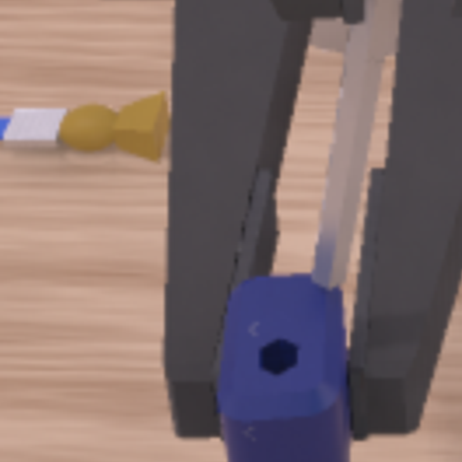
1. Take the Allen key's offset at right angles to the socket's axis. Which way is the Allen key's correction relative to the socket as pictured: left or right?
Left
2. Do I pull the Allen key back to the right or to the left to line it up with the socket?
left
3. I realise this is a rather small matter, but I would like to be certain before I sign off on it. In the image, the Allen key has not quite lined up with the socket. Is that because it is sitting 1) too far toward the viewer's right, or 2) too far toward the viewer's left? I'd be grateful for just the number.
1
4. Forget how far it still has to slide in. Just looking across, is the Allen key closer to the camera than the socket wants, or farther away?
farther away
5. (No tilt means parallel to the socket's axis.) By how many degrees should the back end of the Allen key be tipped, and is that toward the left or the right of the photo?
10°, toward the left.
